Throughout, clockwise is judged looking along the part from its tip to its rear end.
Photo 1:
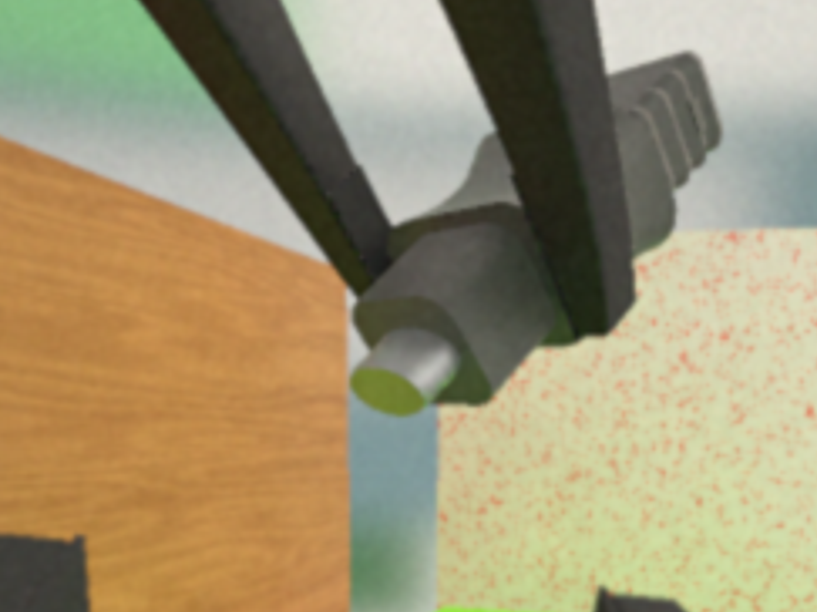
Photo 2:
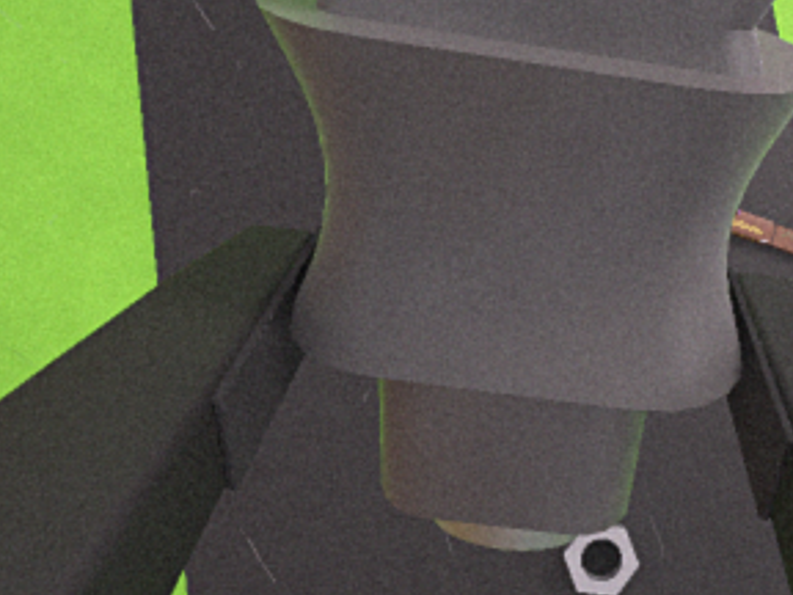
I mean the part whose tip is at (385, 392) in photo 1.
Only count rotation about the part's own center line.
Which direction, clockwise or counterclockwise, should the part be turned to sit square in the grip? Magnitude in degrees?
clockwise, 5°
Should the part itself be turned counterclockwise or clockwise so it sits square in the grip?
clockwise
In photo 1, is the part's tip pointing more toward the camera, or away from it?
toward
